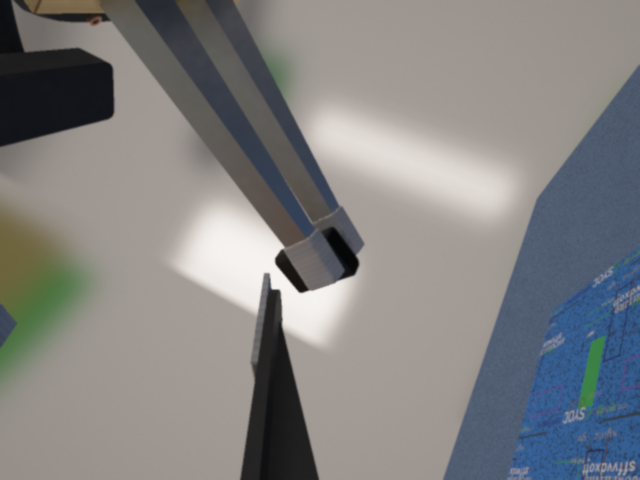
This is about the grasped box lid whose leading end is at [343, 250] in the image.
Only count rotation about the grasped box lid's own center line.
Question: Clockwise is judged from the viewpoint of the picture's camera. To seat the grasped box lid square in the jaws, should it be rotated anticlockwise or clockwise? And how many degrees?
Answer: 9 degrees clockwise
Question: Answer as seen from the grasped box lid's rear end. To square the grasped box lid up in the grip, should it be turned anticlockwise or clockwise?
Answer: anticlockwise
